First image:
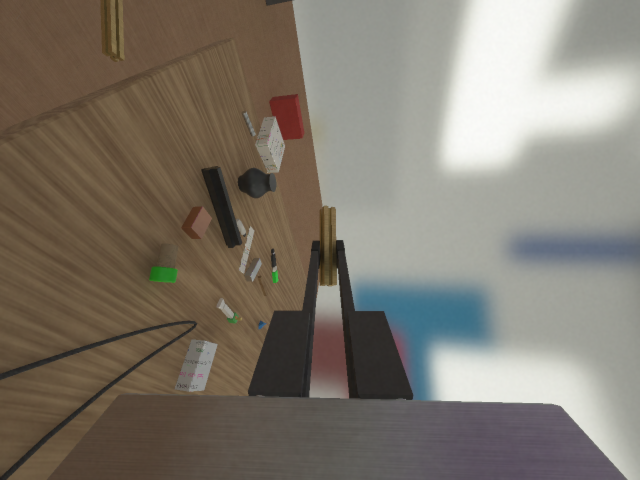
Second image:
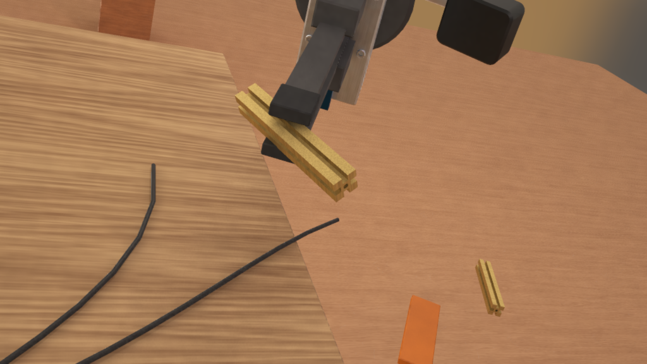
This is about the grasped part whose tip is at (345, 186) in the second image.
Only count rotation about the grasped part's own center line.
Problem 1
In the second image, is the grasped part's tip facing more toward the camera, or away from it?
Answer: Toward

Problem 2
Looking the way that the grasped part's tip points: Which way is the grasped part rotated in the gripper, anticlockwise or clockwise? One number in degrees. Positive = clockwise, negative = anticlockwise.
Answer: 24
